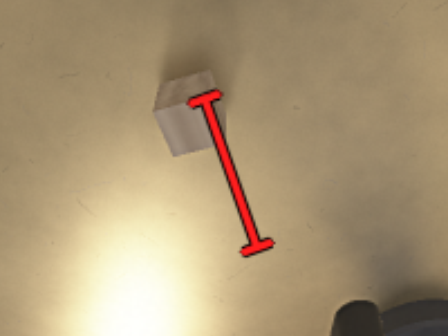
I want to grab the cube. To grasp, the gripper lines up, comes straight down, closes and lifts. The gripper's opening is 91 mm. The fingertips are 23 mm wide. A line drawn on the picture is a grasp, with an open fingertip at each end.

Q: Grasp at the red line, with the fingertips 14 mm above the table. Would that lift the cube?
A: No
